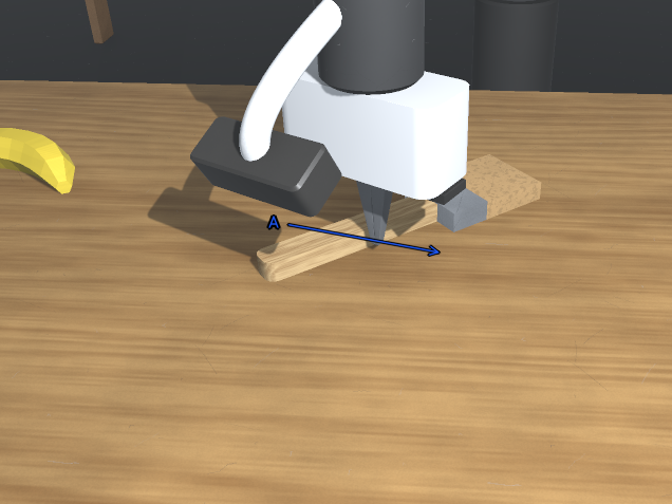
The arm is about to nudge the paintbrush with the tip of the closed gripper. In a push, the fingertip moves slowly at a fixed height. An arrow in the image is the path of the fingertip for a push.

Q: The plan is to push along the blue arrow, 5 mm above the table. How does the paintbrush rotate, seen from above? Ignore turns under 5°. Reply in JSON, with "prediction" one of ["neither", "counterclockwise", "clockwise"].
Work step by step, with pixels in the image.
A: The push goes from (288, 224) to (438, 252).
In the image, it goes mostly right.
The center of mass is at (427, 207).
The push's line passes below the center of mass.
Pushing right, below the center of mass, turns it counterclockwise.
Answer: {"prediction": "counterclockwise"}
